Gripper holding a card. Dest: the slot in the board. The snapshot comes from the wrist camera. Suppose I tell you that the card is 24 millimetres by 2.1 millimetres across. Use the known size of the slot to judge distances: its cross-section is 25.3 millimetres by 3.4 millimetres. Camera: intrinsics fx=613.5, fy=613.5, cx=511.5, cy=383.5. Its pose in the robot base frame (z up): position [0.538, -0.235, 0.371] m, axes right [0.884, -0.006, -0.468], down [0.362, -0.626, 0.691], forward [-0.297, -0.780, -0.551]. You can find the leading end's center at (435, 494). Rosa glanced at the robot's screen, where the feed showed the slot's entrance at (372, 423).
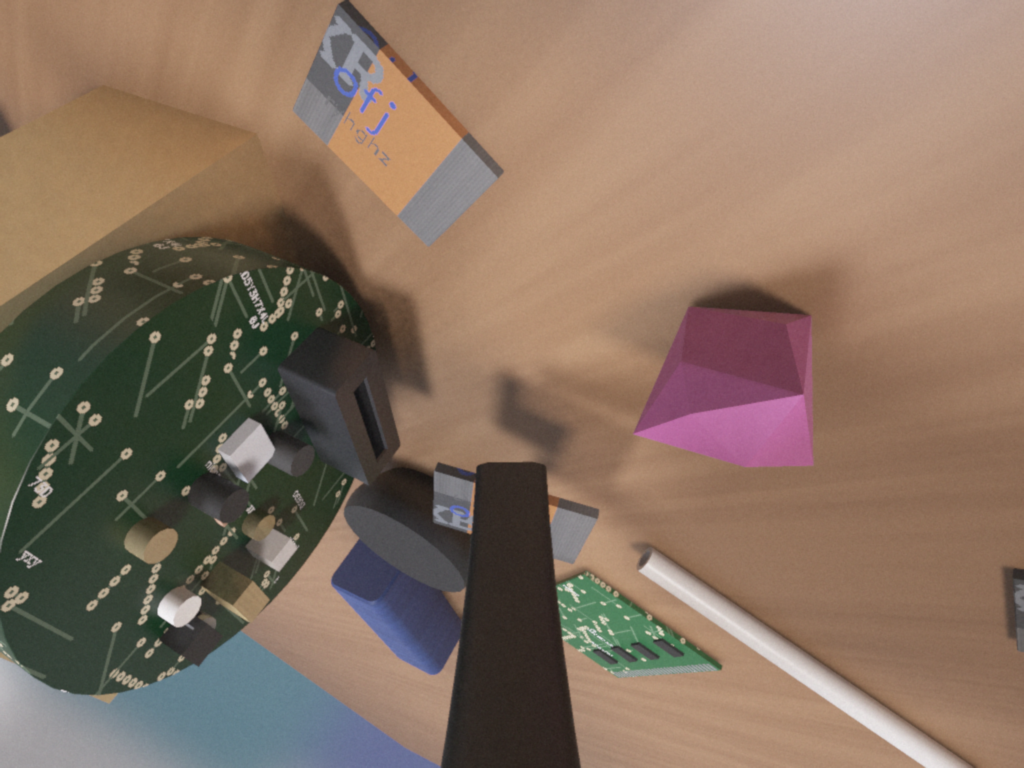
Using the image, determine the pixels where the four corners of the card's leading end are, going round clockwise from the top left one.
(437, 461), (436, 514), (433, 522), (433, 471)
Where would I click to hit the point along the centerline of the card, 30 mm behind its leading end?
(576, 536)
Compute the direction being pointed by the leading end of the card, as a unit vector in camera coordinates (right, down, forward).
[-0.96, -0.27, 0.07]
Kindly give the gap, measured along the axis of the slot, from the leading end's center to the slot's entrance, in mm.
19 mm
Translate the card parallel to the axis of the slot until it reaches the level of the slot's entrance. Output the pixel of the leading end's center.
(361, 458)
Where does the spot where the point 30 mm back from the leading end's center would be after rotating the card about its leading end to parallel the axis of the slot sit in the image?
(568, 559)
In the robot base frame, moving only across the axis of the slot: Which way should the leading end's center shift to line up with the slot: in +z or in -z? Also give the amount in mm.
-z, 6 mm
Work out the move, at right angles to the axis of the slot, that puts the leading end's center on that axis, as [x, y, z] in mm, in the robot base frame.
[0.0, 5.8, -5.7]
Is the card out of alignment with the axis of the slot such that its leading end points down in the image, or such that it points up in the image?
Down
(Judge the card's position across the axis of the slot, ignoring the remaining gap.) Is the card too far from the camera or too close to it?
Too far from the camera, by 3 mm.
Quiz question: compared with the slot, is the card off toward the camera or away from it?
Away from it
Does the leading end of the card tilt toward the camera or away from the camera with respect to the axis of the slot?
Toward
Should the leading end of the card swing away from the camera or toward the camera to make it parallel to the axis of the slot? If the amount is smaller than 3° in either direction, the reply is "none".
Away
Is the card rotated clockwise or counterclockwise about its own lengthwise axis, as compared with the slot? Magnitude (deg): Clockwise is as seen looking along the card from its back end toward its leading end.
0°
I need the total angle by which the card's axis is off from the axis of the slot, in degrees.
15°
